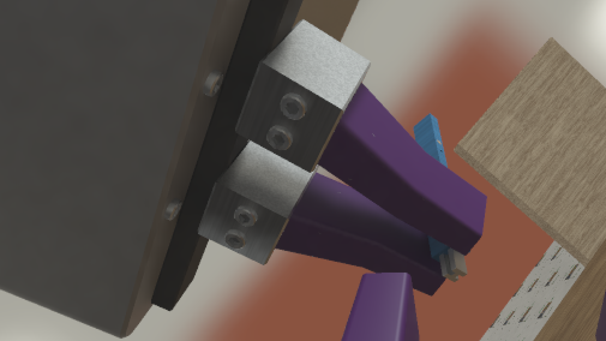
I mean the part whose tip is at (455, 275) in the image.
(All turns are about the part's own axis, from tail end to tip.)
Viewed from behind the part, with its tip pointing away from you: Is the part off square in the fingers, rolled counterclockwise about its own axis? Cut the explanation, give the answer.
Yes
